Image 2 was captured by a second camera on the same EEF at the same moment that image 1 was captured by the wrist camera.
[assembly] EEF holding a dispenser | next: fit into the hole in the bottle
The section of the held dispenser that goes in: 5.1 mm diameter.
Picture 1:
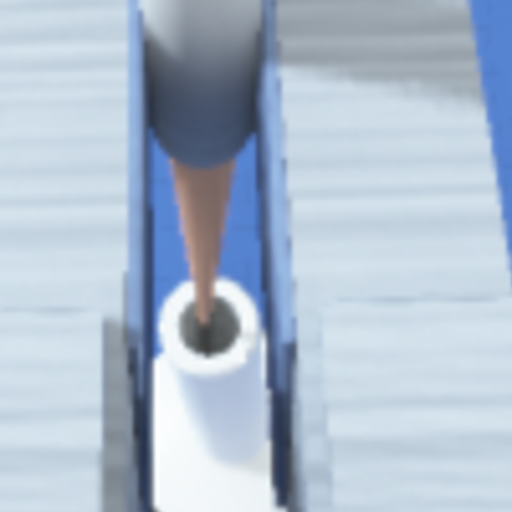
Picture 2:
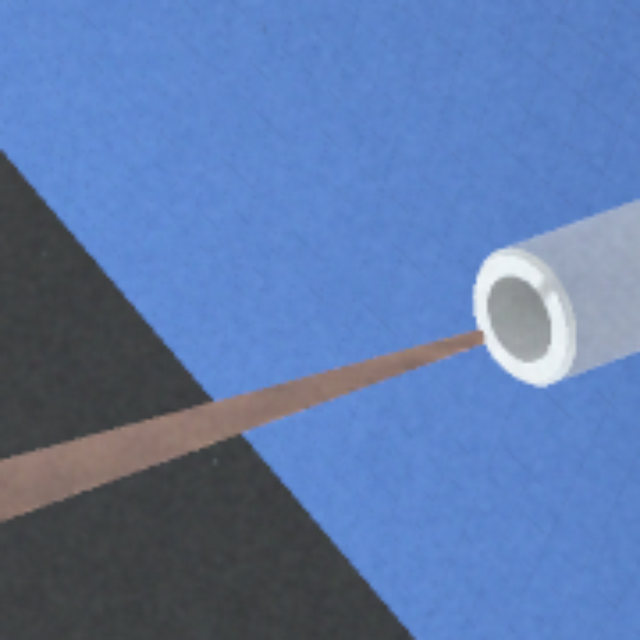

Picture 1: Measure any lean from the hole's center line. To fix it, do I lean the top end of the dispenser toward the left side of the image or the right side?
Left side
